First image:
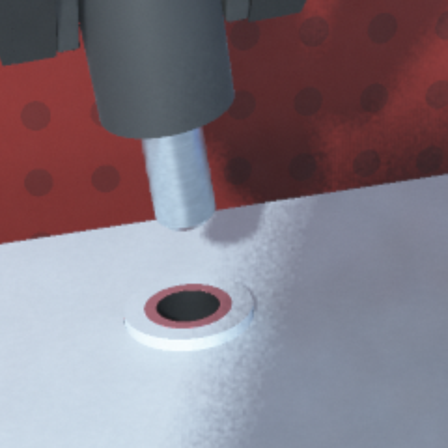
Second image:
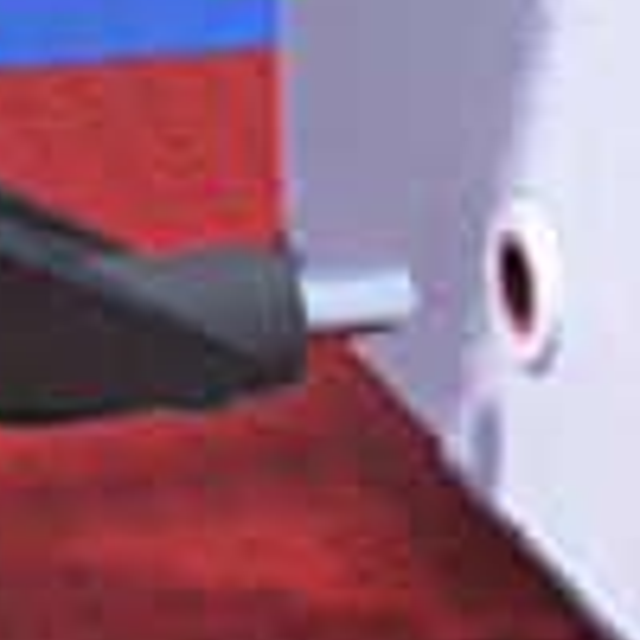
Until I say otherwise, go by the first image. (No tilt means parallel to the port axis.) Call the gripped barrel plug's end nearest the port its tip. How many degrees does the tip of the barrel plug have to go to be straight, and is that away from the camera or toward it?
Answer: 3°, toward the camera
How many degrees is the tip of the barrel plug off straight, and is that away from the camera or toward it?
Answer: 3°, away from the camera
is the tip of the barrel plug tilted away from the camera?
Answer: yes
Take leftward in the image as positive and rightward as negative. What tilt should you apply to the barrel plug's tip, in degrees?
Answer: 5°
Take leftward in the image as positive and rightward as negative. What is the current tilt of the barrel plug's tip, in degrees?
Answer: -5°
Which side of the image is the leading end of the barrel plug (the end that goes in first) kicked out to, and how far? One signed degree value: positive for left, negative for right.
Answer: -5°
